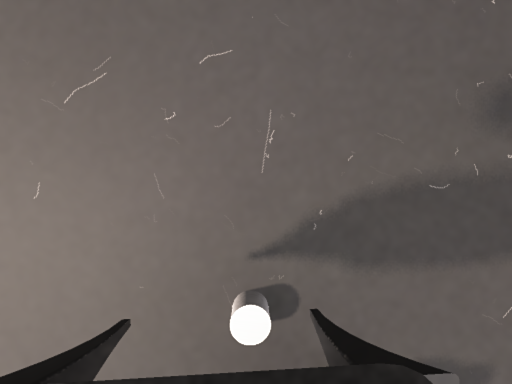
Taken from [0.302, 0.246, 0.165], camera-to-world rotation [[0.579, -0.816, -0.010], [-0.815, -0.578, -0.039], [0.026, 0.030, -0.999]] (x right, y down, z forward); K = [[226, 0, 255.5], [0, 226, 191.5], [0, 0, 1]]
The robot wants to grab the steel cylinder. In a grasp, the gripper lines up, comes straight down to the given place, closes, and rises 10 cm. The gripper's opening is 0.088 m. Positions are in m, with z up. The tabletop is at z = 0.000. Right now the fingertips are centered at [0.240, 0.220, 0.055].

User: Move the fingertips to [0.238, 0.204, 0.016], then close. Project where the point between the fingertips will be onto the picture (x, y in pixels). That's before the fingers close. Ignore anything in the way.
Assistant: [246, 298]

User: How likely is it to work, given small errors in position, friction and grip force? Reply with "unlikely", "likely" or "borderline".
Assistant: unlikely

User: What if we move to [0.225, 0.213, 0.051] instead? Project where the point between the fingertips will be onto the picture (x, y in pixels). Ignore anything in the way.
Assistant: [215, 342]

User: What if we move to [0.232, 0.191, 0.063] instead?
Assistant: [259, 376]

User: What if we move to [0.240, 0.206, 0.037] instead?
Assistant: [245, 312]
